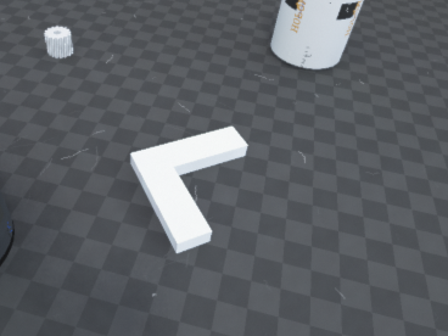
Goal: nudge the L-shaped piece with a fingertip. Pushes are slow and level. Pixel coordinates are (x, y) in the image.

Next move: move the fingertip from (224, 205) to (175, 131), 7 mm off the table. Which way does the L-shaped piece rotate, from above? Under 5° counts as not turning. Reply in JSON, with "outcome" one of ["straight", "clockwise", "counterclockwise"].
{"outcome": "counterclockwise"}
